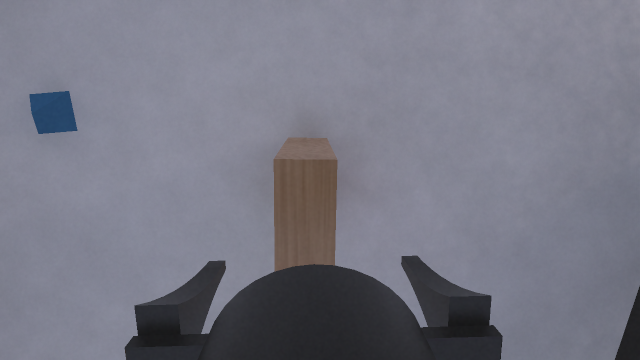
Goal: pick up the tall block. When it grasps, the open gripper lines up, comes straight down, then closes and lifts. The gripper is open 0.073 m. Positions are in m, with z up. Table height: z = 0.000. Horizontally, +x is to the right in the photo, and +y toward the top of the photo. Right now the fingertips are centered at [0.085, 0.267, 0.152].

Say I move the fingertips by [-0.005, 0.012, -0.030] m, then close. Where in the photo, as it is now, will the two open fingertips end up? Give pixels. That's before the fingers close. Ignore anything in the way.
[226, 216] and [376, 212]

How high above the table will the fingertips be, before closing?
0.121 m

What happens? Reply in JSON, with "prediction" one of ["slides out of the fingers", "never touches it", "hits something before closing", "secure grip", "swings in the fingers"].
{"prediction": "never touches it"}

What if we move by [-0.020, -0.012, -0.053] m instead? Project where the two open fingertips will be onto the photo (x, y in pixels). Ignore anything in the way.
[211, 245] and [342, 242]

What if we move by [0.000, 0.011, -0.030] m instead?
[238, 218] and [388, 214]

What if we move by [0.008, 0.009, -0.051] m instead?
[260, 209] and [394, 206]

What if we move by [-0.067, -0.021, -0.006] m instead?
[77, 306] and [244, 301]

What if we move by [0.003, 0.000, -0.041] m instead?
[249, 231] and [389, 228]

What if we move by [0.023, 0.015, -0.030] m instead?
[285, 208] and [434, 205]

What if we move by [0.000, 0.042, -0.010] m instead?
[226, 159] and [399, 156]

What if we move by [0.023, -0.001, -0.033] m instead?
[287, 238] and [431, 234]
